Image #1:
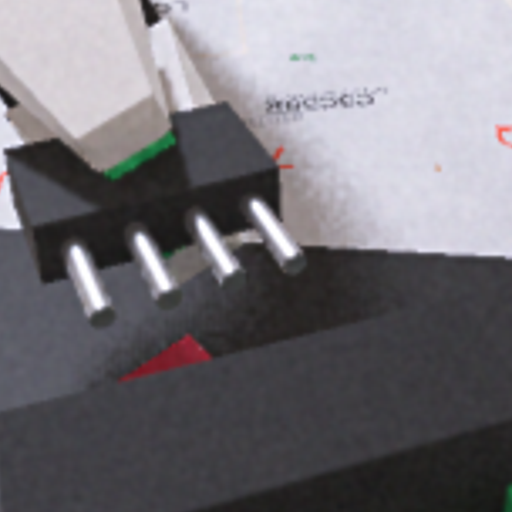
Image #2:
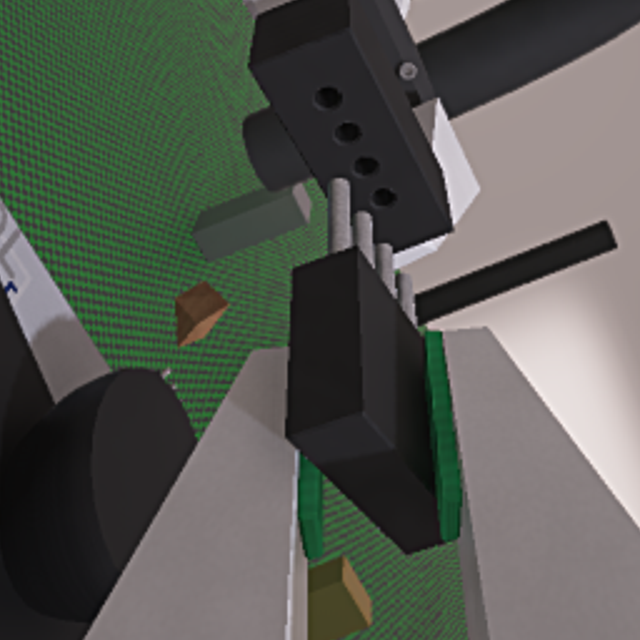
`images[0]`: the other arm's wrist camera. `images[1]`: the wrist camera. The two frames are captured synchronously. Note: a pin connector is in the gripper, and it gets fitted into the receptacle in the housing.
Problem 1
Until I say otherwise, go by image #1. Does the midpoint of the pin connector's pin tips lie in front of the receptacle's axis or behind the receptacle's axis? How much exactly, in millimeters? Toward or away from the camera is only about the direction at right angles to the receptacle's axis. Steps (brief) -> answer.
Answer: Image #1: leading end at (202, 289), receptacle at (258, 409)
Image #2: leading end at (371, 234), receptacle at (356, 151)
Let g be the gap along the axis, d the offset away from image #1's camera, and s the offset to the right in image #1
s ≈ -1.2 mm
In image #1 it looks 15.4 mm out along the axis: 0.72 g - 0.69 d = 15.4
In image #2 it looks 1.8 mm across the axis (right is positive): -0.98 d - 0.18 s = 1.8
Solving: g = 19.8 mm, d = -1.6 mm
=> 1.6 mm in front

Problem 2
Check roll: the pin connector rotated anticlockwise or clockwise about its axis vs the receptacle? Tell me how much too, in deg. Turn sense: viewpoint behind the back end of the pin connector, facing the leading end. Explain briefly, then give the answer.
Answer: Across its leading end, its midline runs from (91, 321) to (305, 261)
Matched to the receptacle, that would run from (91, 322) to (305, 259)
So it's rolled about 1° anticlockwise
=> 1 degree anticlockwise

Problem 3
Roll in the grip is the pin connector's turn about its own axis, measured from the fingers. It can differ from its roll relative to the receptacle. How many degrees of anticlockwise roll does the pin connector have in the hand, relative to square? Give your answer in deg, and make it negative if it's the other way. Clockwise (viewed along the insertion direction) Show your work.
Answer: Across its leading end, its midline runs from (91, 321) to (305, 261)
Square in the fingers, that would run from (104, 352) to (296, 229)
So it's rolled about 22° anticlockwise
=> 22
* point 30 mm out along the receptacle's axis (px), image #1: (196, 246)
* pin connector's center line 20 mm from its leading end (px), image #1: (155, 208)
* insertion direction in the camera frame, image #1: [0.34, 0.46, -0.82]
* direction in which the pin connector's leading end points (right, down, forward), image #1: [0.43, 0.40, -0.81]
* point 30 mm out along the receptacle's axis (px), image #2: (361, 283)
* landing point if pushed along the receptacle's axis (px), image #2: (367, 154)
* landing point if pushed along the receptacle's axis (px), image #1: (243, 403)

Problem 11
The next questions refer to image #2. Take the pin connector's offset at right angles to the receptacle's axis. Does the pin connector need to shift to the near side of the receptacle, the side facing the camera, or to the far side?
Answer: near

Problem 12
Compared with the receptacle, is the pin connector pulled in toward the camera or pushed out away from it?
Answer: Pushed out
